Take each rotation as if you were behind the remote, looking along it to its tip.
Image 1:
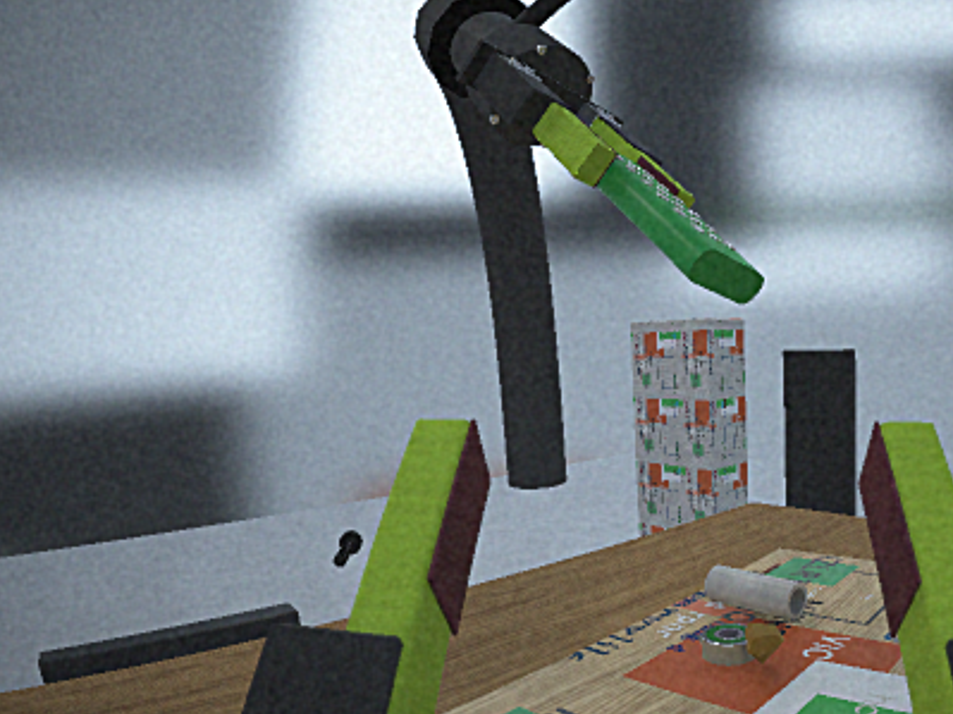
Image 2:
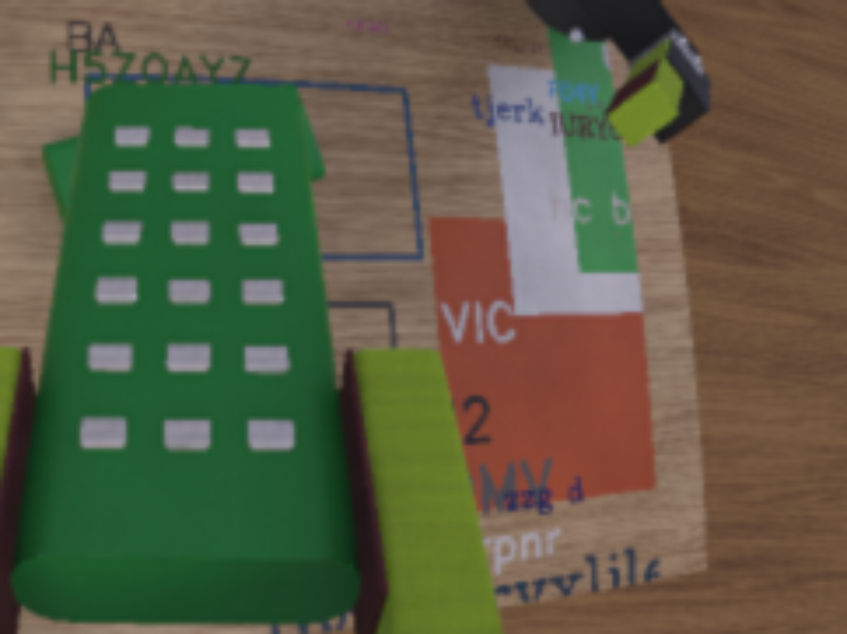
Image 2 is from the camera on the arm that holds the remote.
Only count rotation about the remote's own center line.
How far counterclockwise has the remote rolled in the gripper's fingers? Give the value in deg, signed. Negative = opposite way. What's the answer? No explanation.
0
